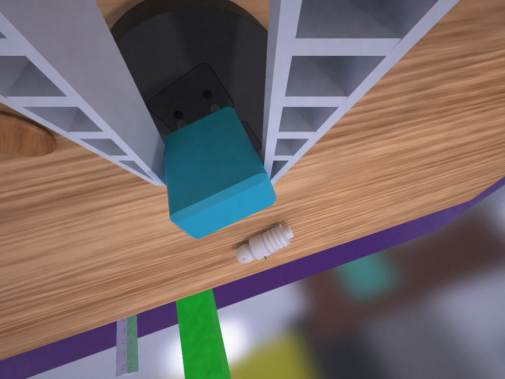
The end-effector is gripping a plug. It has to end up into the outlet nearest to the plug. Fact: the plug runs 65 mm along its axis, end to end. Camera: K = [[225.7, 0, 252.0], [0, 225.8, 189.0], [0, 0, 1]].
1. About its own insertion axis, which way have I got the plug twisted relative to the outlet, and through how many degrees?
Clockwise, through 9 degrees.

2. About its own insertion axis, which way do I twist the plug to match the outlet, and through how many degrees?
Counterclockwise, through 9 degrees.

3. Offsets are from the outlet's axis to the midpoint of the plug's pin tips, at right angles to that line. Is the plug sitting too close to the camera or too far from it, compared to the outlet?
Too far

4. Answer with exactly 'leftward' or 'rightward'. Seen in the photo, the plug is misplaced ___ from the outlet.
rightward

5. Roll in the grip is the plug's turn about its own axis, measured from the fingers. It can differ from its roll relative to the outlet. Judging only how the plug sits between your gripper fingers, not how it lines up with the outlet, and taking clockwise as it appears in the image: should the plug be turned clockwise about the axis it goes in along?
Yes

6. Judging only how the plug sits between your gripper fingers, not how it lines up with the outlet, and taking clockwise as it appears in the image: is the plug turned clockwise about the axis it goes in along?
No

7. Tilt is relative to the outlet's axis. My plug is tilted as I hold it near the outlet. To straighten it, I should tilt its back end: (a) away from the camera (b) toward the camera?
a

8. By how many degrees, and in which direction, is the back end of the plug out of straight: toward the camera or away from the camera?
5°, toward the camera

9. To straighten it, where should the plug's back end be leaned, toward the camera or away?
It should be leaned away from the camera.
